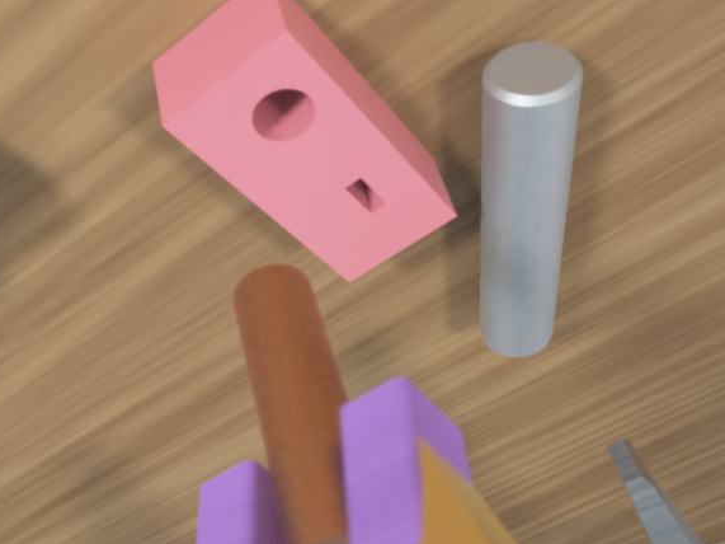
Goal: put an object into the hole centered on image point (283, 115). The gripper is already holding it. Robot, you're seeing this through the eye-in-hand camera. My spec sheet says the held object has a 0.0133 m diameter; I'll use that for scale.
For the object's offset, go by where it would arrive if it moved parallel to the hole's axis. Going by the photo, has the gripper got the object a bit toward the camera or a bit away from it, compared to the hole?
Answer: A bit toward the camera, 11.1 mm.

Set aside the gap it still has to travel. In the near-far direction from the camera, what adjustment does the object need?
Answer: Move it farther from the camera.

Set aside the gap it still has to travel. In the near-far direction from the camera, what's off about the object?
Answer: It's too near the camera.

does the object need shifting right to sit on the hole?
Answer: yes

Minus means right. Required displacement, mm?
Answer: -10.2 mm

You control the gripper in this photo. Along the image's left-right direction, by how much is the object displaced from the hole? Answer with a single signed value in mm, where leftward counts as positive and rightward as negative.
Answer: +10.2 mm

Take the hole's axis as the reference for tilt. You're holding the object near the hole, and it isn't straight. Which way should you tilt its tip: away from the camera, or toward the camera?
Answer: toward

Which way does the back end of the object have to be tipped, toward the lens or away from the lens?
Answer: Away from the lens

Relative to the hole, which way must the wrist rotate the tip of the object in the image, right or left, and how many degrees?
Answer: Right, 2 degrees

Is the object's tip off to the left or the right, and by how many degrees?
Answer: The left, 2°
